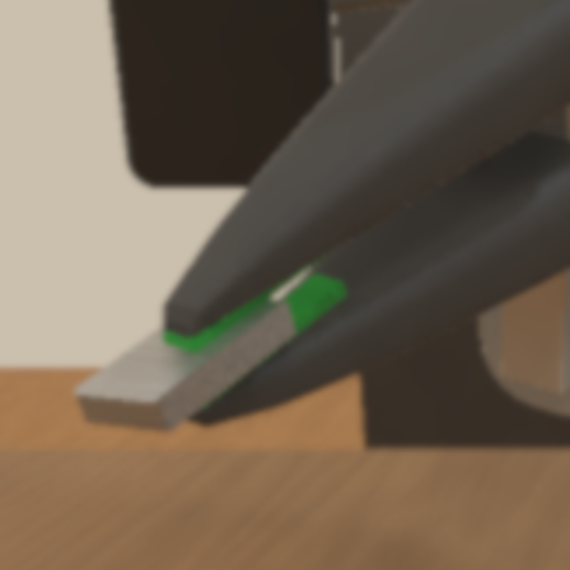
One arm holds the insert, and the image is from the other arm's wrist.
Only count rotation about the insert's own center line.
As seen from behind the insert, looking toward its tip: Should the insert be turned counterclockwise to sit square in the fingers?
yes
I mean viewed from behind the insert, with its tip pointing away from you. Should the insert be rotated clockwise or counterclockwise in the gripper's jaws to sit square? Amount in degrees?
counterclockwise, 13.4°
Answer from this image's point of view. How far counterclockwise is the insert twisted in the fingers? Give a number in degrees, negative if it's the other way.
13.4
